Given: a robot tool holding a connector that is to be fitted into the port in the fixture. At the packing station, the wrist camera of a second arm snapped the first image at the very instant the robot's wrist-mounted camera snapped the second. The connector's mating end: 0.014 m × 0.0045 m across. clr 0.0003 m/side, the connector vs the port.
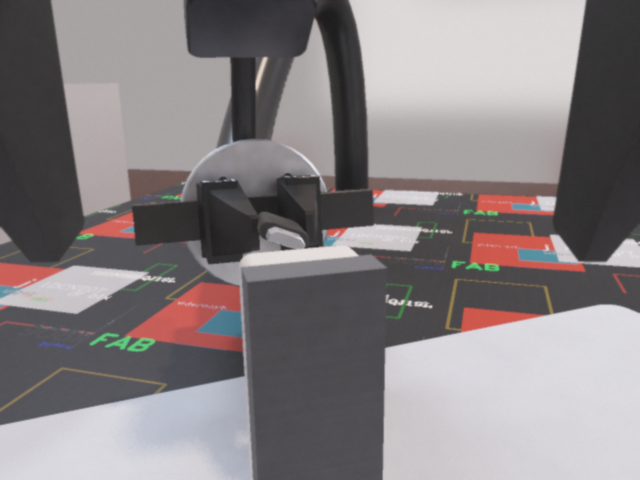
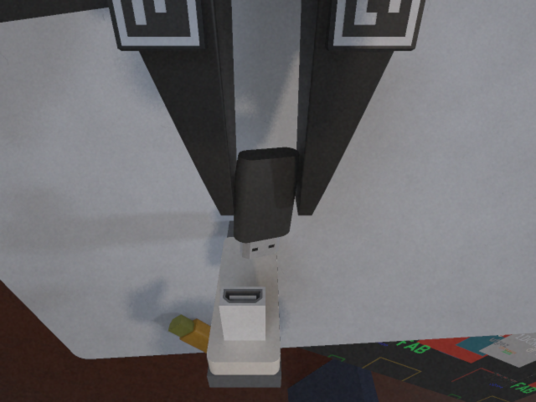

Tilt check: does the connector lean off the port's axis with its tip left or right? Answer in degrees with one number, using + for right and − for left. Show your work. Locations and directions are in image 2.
Tip at (260, 252)
30 mm back along its center line: (267, 179)
If it were straight, that would be at (259, 183)
The difference has a component of 8.5 px right
At about 3.27 px/mm, that's 8.5 / 3.27 = 2.6 mm
Its rear end leans asin(2.6 / 30) = 5° that way, so its tip points left
=> -5

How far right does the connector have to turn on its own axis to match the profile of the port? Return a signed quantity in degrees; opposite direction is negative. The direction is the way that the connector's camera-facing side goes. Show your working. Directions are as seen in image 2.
Across its tip, its midline runs from (241, 256) to (277, 249)
Matched to the port, that would run from (240, 251) to (279, 254)
So it's rolled about 22° right
=> -22

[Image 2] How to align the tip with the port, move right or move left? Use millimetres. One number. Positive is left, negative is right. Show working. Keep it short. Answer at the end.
Tip at (260, 252), port at (242, 296)
Gap along the axis ≈ 27.5 mm
Pushed straight in, it lands at (260, 299)
Its miss has a component of 17.9 px right
Scale that way ≈ 2.41 px/mm
Offset = 17.9 / 2.41 = 7.4 mm
=> 7.4

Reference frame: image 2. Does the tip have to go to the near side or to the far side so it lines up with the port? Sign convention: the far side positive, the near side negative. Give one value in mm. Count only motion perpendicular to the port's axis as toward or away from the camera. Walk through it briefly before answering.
Image 2: tip at (260, 252), port at (242, 296)
Image 1: tip at (287, 240), port at (281, 269)
Let g be the gap along the axis, d the offset away from image 2's camera, and s the offset to the right in image 2
s ≈ 7.4 mm
In image 2 it looks 14.2 mm out along the axis: 0.59 g + 0.81 d - 0.04 s = 14.2
In image 1 it looks 8.0 mm out along the axis: 0.36 g - 0.79 d - 0.49 s = 8.0
Solving: g = 27.5 mm, d = -2.2 mm
=> 2.2

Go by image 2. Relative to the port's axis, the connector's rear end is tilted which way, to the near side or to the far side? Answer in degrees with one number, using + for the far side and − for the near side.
5

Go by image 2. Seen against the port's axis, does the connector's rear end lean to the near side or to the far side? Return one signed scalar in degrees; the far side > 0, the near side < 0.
5

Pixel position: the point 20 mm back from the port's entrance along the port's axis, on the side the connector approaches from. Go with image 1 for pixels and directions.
(270, 251)

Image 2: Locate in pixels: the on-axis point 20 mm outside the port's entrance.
(240, 263)

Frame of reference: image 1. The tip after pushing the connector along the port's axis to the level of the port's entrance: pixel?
(304, 262)

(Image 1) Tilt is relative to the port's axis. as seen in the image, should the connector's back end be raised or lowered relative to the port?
it should be raised.
